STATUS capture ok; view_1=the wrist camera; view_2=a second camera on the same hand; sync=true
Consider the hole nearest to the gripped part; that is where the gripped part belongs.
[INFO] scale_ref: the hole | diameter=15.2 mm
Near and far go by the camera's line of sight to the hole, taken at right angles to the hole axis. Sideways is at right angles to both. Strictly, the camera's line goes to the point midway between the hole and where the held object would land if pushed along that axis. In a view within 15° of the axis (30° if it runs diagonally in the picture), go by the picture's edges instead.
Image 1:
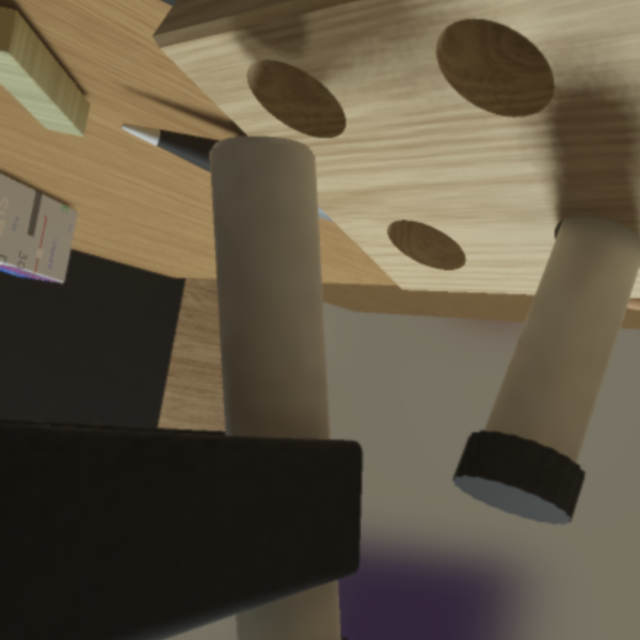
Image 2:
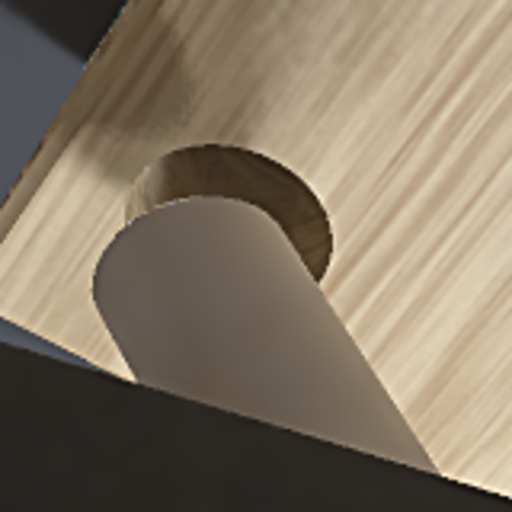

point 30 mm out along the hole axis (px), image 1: (200, 272)
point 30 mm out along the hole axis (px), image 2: (144, 452)
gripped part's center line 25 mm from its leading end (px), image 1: (273, 332)
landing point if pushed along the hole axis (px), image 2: (218, 194)
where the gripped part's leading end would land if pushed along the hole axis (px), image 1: (298, 87)

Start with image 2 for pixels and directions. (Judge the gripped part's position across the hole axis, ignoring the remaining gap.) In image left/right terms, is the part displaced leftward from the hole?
Yes

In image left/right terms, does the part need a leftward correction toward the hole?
No
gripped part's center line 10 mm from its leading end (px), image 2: (241, 353)
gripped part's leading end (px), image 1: (263, 148)
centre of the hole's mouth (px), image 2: (230, 232)
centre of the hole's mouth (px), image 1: (297, 101)

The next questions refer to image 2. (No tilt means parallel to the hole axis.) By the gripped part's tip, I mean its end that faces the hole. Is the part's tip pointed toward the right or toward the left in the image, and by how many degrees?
Toward the left, 32°

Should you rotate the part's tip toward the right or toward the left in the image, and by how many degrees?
Toward the right, 32°

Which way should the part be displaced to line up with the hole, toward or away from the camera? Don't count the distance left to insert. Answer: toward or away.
away
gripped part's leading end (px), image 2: (188, 265)
